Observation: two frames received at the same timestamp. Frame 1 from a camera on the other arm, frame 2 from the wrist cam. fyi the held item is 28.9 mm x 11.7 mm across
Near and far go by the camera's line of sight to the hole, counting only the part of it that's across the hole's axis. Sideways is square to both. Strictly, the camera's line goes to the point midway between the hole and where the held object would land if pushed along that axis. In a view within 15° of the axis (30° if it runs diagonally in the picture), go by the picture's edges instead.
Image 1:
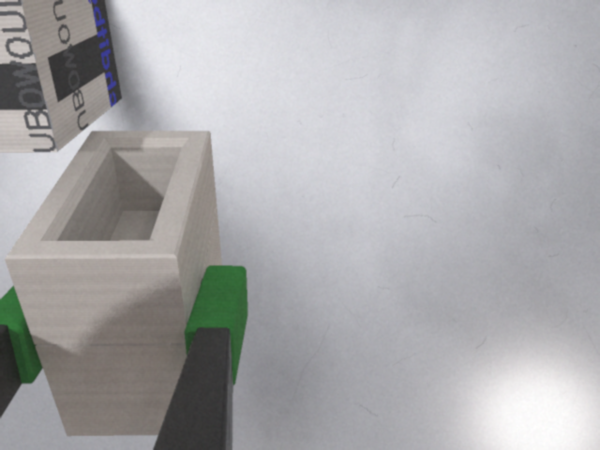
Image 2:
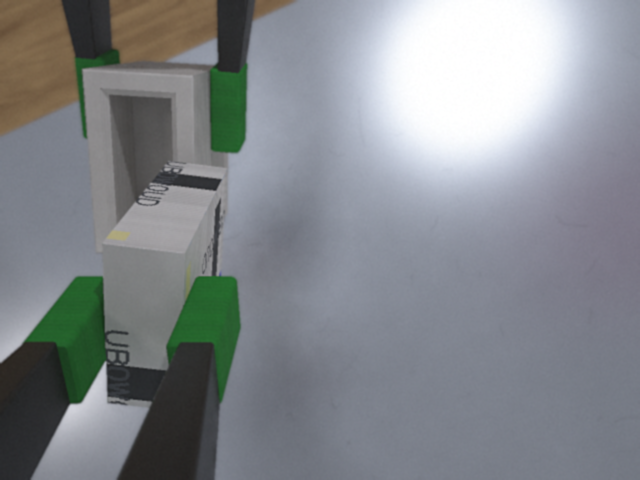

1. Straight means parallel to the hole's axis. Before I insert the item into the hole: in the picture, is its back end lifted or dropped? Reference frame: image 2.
Dropped
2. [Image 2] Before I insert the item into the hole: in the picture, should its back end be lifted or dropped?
Lifted
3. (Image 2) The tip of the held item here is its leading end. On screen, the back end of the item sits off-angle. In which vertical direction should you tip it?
Up
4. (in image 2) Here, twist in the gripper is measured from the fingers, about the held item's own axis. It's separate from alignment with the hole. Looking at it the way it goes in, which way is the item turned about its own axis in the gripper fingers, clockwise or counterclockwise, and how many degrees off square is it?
8° clockwise
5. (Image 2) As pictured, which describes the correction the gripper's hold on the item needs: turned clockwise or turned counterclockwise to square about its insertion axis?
It needs to be turned counterclockwise.
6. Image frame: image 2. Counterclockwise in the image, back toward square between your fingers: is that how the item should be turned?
Yes
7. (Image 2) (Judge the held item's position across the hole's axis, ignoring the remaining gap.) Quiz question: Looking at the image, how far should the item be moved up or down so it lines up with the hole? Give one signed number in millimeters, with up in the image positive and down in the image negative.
+11.6 mm
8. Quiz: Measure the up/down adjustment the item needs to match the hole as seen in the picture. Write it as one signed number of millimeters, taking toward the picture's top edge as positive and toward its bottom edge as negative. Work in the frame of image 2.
+11.6 mm
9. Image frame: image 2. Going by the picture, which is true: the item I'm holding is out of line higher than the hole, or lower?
lower
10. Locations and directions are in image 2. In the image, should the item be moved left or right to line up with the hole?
Left
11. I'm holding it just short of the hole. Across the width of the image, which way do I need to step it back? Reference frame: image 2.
To the left.
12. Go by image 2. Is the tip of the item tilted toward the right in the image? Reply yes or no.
no
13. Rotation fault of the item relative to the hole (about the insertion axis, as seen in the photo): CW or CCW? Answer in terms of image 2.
CW
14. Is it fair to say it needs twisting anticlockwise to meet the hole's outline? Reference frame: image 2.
Yes
